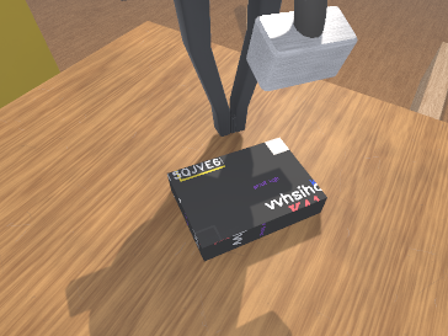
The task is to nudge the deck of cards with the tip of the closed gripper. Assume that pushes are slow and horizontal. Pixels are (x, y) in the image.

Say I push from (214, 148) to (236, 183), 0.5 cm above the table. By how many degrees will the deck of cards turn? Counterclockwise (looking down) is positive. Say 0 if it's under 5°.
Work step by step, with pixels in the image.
In the image, it goes mostly down.
The center of mass is at (245, 193).
The push's line passes through the center of mass.
Pushing down, through the center of mass, slides it with almost no turn.
Answer: 0
